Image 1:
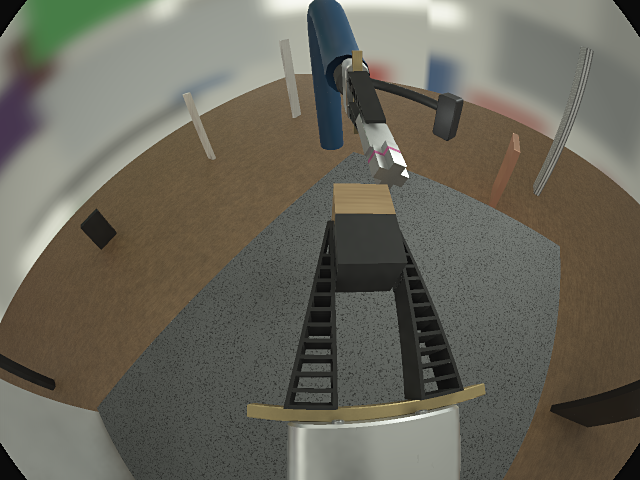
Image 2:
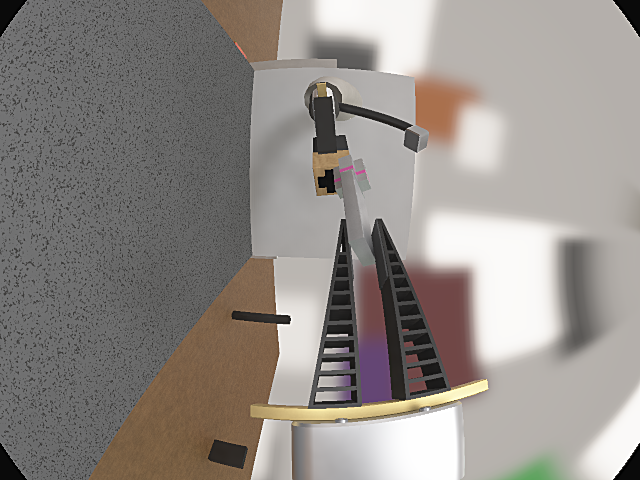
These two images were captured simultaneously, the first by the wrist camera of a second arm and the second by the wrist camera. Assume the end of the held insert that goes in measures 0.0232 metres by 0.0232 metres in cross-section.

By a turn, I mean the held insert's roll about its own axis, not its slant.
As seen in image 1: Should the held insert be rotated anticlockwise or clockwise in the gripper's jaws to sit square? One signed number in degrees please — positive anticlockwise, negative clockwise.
24

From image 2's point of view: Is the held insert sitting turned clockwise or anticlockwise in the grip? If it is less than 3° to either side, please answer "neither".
Anticlockwise

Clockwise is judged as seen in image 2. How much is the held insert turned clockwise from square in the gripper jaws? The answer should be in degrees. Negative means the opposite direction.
-24
